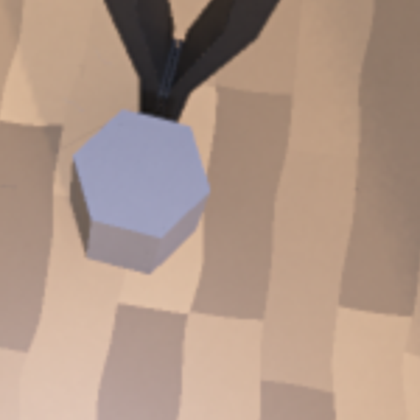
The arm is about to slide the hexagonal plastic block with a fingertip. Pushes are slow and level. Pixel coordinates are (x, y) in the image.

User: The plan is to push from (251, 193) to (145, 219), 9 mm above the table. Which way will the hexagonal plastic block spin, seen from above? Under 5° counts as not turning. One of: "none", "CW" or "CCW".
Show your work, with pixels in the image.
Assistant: In the image, it goes mostly left.
The center of mass is at (136, 194). Projected to the push's height, it's at (134, 204).
The push's line passes below the center of mass.
Pushing left, below the center of mass, turns it clockwise.
Answer: CW
